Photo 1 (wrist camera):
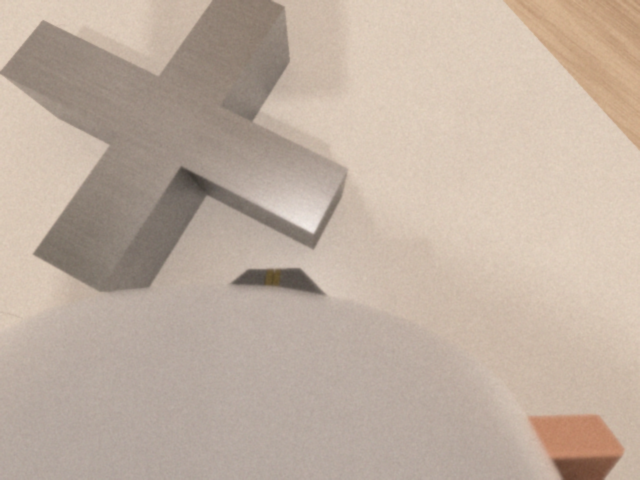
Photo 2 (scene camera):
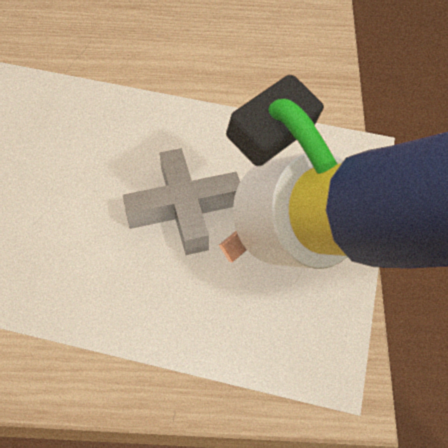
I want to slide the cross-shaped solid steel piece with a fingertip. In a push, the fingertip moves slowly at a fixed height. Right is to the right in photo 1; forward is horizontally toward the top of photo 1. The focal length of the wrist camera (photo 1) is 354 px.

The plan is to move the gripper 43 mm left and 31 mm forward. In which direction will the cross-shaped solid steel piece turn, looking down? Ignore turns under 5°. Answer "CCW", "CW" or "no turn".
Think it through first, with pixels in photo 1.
The push goes from (275, 282) to (122, 169).
In photo 1, it goes mostly left.
The center of mass is at (184, 140).
The push's line passes below the center of mass.
Pushing left, below the center of mass, turns it clockwise.
Answer: CW

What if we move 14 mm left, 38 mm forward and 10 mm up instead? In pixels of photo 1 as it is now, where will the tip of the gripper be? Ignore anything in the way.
(218, 127)
